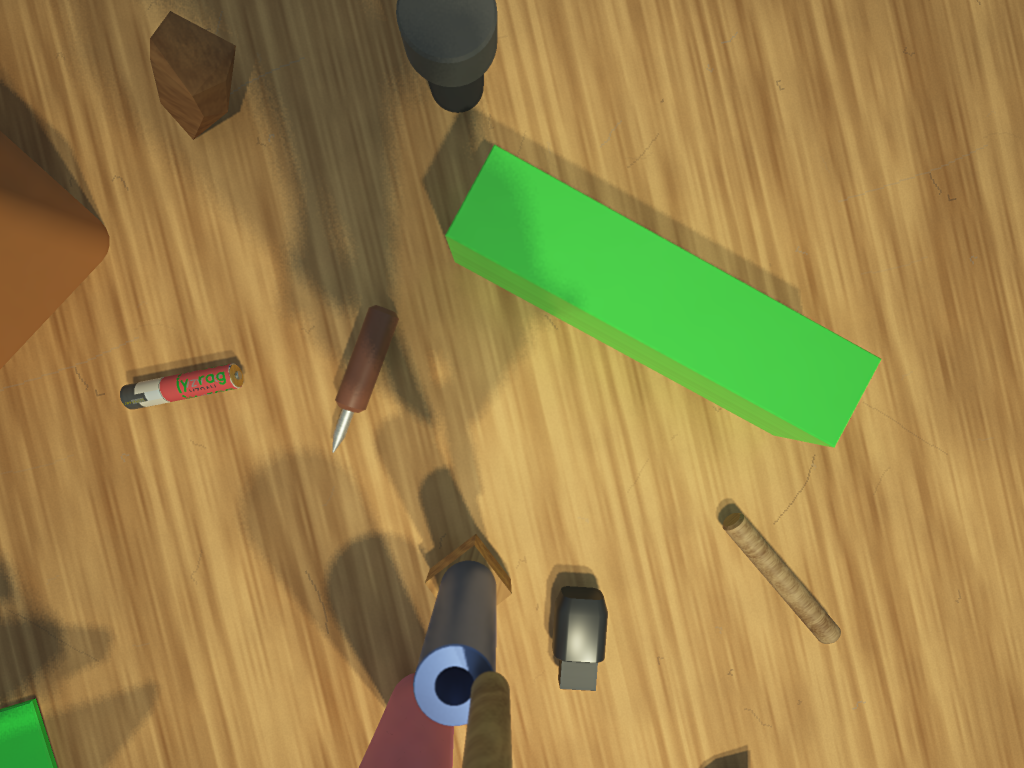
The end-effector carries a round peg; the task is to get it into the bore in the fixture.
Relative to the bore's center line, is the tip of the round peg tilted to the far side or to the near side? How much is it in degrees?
8° to the far side
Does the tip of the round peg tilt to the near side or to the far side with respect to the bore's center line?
Far side
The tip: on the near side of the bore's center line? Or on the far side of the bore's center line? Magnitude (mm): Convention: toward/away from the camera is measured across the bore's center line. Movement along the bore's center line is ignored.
1 mm to the near side
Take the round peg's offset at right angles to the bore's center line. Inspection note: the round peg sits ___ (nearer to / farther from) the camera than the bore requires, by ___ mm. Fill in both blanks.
Nearer to, 1 mm
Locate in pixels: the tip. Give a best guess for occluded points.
(490, 689)
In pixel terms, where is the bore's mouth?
(454, 686)
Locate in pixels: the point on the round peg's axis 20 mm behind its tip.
(488, 735)
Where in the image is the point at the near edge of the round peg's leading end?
(492, 674)
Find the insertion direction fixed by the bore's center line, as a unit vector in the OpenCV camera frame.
[-0.03, -0.01, 1.00]
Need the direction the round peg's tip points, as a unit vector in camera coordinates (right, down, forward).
[-0.02, 0.12, 0.99]
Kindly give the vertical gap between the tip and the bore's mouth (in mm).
2
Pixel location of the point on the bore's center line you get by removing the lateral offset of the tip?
(453, 692)
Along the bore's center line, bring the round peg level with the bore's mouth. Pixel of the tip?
(490, 683)
